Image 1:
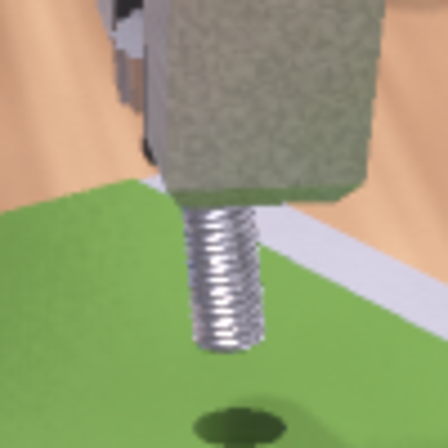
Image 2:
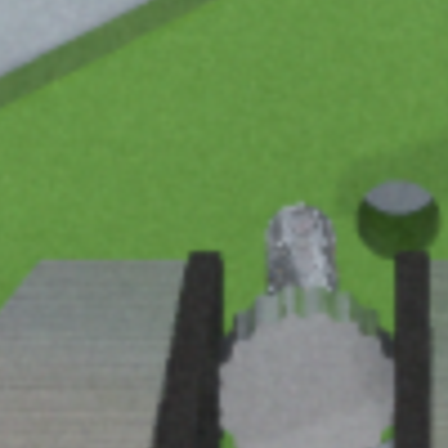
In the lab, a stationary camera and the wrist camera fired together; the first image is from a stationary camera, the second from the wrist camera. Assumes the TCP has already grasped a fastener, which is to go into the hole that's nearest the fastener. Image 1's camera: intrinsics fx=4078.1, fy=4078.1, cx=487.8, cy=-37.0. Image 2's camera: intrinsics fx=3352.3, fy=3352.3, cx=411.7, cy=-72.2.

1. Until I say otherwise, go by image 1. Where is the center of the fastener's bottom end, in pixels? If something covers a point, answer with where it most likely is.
(229, 338)
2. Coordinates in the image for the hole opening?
(239, 427)
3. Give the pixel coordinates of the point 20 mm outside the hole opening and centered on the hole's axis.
(244, 72)
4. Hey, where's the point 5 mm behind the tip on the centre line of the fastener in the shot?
(222, 255)
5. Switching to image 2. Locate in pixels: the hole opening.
(398, 221)
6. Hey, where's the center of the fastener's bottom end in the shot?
(300, 233)
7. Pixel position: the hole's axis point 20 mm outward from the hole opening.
(396, 362)
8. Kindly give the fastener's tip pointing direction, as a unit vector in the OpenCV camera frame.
[-0.05, -0.37, 0.93]
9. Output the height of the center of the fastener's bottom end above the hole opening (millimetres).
2.7 mm
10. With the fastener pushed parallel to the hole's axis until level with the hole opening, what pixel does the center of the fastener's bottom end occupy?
(302, 216)
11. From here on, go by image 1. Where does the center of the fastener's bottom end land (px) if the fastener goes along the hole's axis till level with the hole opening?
(228, 383)
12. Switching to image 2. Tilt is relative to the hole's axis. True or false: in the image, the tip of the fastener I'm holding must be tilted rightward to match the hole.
True
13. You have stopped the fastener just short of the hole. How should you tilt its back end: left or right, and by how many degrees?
Left, 3°
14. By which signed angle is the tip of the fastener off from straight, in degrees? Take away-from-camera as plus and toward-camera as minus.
-5°
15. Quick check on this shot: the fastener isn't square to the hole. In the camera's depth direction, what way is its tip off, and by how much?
Toward the camera, 5°
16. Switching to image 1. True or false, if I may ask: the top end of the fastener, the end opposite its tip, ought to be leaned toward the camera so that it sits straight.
False
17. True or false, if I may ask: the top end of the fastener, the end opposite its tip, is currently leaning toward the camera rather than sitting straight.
True
